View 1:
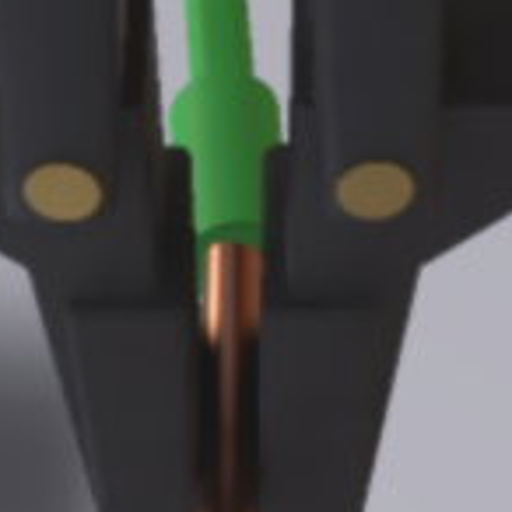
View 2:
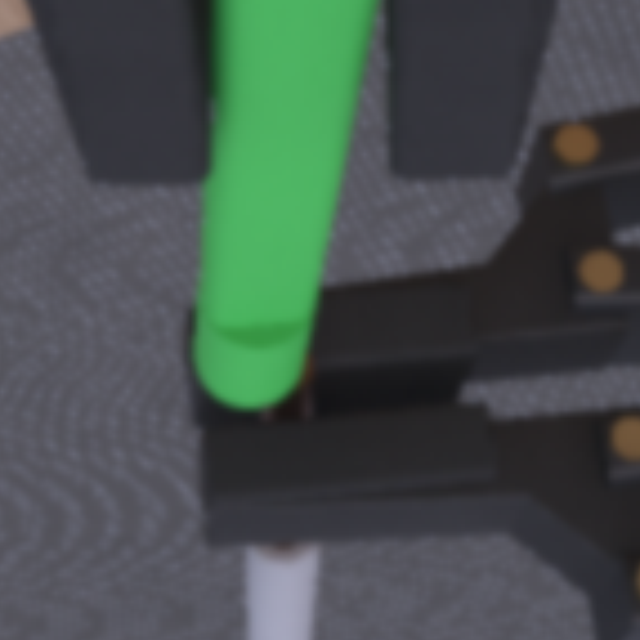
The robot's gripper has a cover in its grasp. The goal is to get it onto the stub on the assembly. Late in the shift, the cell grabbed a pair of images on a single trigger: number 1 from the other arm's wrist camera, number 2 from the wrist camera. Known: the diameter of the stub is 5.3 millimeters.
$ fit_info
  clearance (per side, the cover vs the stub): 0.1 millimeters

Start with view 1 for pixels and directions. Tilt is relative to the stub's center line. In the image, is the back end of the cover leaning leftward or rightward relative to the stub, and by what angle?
Leftward, 5°

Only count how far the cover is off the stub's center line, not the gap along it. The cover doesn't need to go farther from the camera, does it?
No, it doesn't.

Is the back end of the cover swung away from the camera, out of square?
No
